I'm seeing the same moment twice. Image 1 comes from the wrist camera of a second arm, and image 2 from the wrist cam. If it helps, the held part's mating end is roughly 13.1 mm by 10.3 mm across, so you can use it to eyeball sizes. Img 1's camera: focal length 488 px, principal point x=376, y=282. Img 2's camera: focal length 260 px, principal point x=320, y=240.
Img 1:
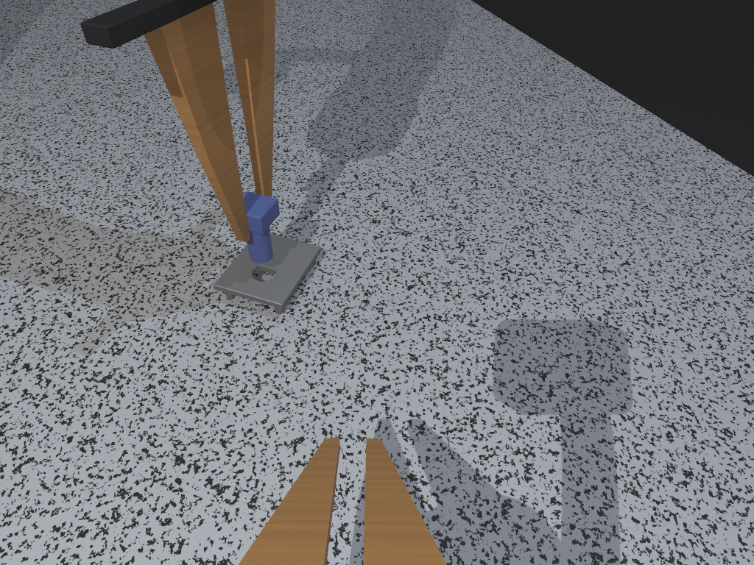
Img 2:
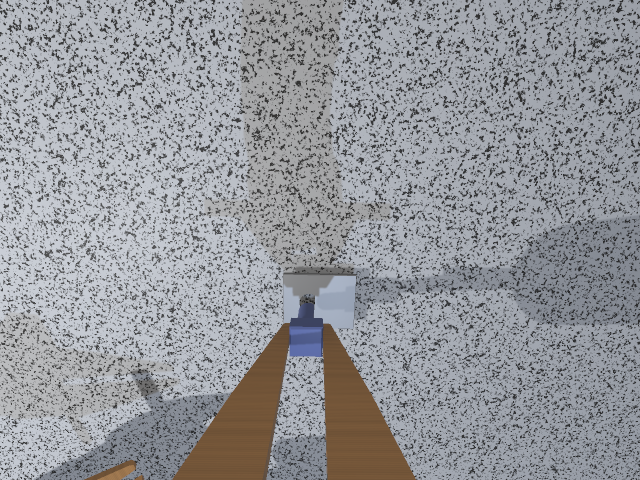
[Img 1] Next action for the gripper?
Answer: It's lined up and straight, so guide it straight in.
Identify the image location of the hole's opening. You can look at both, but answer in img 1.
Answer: x=264, y=272
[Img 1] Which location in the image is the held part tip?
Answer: x=261, y=256
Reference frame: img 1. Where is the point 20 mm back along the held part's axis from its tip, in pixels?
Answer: x=256, y=227
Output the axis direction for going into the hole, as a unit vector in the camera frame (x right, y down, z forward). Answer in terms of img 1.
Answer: [-0.04, 0.71, 0.70]
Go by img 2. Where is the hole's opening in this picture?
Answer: x=308, y=302
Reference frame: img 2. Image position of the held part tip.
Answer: x=308, y=311
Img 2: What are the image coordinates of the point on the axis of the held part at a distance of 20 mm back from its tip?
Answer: x=307, y=327
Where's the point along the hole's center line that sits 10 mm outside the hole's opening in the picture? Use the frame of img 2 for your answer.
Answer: x=308, y=309
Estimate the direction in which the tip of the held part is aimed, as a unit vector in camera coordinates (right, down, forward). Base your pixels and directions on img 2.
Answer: [-0.01, -0.22, 0.98]
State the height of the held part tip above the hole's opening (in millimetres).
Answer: 12.7
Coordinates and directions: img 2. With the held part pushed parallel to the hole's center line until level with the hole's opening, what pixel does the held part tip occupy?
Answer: x=308, y=302
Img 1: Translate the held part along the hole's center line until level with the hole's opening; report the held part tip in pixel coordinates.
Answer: x=264, y=272
